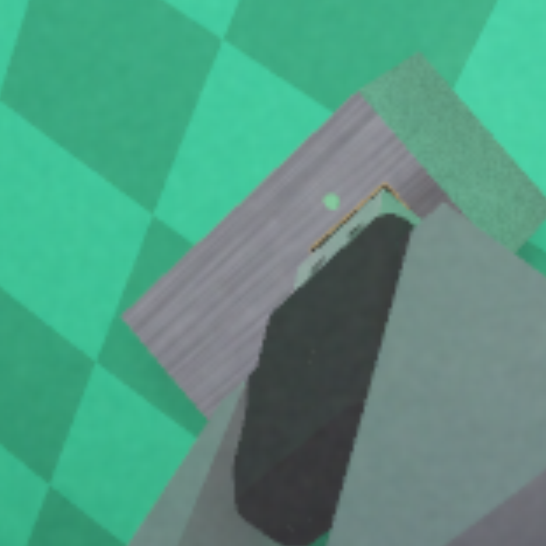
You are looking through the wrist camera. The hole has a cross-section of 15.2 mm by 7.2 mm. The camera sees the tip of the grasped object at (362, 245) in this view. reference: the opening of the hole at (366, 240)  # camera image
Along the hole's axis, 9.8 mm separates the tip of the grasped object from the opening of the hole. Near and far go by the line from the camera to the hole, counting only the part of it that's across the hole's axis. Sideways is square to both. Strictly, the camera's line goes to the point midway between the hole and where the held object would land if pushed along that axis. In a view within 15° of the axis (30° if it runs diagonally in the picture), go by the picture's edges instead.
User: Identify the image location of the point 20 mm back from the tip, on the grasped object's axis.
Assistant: (347, 344)
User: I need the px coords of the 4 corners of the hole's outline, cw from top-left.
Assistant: (311, 250), (385, 184), (424, 229), (348, 293)
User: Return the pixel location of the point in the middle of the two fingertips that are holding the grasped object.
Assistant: (345, 315)
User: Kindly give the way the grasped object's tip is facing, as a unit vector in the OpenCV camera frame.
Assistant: [0.04, -0.35, 0.93]
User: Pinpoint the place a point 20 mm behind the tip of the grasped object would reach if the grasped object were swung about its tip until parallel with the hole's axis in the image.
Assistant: (276, 317)
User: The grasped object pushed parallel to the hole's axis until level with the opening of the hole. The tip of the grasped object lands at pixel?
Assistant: (398, 214)
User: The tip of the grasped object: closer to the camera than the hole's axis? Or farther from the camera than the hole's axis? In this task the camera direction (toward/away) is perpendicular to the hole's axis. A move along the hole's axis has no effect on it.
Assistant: closer
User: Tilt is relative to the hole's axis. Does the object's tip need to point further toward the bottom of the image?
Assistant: Yes
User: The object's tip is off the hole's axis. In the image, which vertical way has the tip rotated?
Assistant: Up
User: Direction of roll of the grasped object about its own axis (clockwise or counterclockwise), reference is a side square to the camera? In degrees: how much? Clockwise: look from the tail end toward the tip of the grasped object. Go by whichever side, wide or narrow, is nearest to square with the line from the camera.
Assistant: 34 degrees clockwise
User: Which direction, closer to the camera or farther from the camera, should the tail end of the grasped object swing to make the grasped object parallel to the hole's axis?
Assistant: farther
